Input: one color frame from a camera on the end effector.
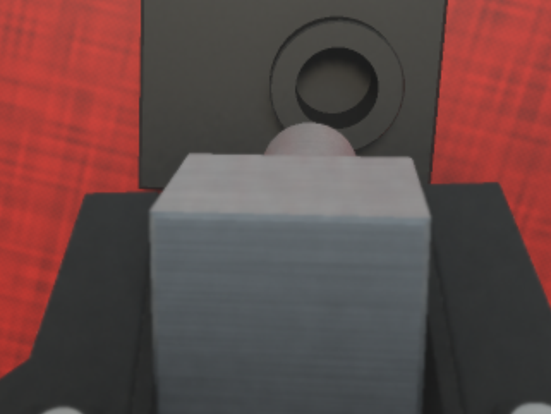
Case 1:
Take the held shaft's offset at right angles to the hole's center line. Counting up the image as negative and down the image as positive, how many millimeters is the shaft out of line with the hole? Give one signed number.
+6 mm
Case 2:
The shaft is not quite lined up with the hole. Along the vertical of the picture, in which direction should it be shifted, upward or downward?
Upward
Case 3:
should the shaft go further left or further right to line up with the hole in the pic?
further right
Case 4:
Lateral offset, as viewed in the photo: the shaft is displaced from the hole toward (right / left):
Left
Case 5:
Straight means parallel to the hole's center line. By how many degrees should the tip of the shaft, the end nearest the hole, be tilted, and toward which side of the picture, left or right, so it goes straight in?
3.3° to the left
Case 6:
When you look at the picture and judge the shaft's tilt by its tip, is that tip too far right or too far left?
The tip is too far right.
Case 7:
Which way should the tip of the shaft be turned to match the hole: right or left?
Left
